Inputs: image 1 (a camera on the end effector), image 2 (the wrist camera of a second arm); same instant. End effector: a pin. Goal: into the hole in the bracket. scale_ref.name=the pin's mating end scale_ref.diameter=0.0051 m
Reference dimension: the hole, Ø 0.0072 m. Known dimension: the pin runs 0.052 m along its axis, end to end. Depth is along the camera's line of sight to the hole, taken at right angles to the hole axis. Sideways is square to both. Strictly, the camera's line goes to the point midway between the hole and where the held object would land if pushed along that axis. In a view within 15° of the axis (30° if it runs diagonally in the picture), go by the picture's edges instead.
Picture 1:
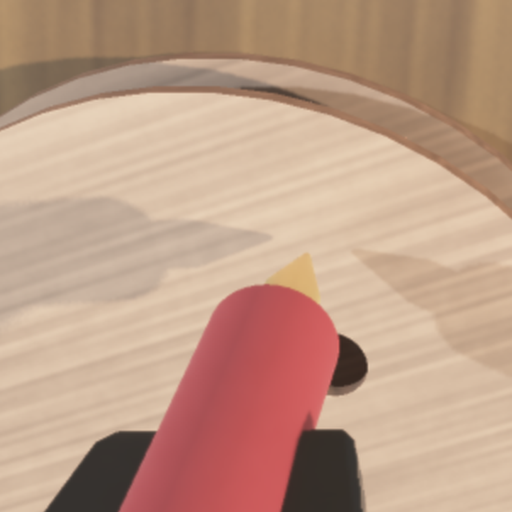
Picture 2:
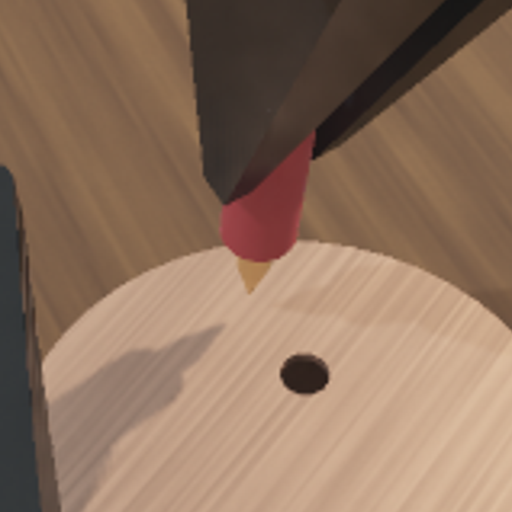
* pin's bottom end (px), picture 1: (306,256)
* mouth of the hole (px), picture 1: (331,364)
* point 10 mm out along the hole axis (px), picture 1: (309,418)
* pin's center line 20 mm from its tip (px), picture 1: (261,371)
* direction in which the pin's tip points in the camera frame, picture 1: [0.00, -0.48, 0.88]
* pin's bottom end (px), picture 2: (249,291)
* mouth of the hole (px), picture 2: (305,374)
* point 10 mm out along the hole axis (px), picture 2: (309,337)
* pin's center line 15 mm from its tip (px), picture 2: (258,231)
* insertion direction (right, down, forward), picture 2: [-0.09, 0.69, 0.72]
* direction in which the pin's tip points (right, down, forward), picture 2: [-0.14, 0.68, 0.72]
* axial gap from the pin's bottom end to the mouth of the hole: 5 mm
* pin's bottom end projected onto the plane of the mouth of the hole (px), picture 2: (248,308)
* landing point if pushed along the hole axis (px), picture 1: (317,235)

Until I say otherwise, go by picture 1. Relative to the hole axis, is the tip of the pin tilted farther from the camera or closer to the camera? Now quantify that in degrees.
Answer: 1° closer

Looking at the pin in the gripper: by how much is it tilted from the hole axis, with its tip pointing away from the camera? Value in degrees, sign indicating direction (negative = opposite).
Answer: -1

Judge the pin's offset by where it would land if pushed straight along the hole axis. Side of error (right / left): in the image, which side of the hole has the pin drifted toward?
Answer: Left

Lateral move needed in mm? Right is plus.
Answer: 6 mm

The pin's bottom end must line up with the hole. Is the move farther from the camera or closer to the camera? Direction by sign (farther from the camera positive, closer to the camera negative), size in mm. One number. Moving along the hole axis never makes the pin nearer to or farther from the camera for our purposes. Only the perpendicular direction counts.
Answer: +13

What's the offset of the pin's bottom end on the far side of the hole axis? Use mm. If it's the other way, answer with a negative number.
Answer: -13

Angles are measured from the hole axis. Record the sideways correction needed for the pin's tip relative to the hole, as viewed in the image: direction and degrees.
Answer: Right, 2°

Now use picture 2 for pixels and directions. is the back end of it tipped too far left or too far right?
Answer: right
